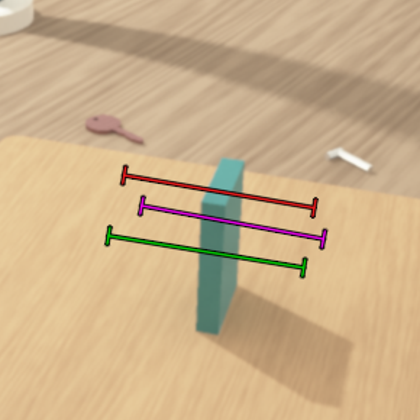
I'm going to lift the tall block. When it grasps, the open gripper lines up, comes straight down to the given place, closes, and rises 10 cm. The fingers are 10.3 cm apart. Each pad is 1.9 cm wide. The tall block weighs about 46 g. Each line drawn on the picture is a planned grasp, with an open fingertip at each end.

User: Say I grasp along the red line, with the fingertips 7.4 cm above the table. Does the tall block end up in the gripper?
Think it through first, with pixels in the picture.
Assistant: Open fingertips: (124, 175) and (314, 207)
Way in: clear.
The fingers overlap it by 0.6 cm from their tips.
Width at the pads: 1.3 cm
Once gripped, the pads press on it head-on.
Weight: about 46 g
Center of mass: (220, 246), 0.1 cm horizontally from the middle of where it's gripped
The pads can hold that.
Answer: Yes
